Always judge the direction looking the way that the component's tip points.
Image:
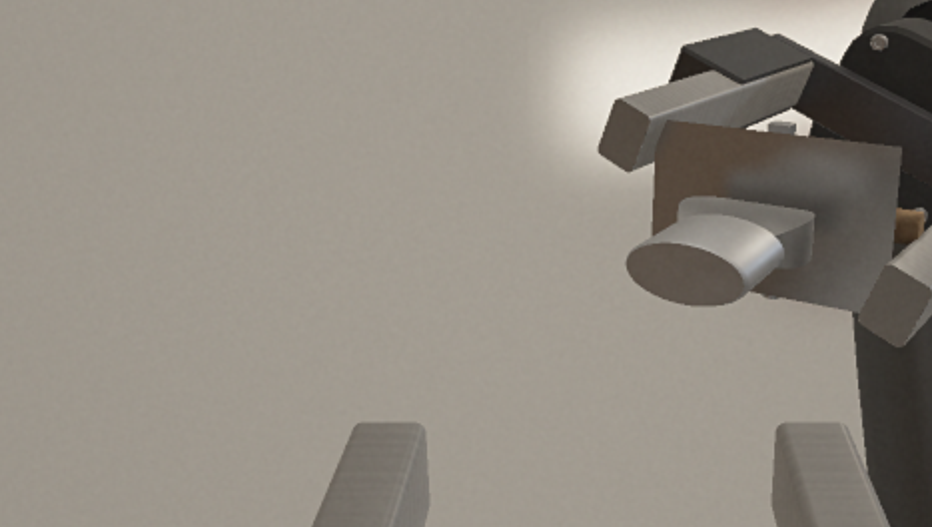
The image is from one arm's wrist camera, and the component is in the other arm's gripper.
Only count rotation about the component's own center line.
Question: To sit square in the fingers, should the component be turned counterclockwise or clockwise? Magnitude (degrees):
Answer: 22° counterclockwise
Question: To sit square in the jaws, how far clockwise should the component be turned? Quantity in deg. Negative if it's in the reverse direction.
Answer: -22
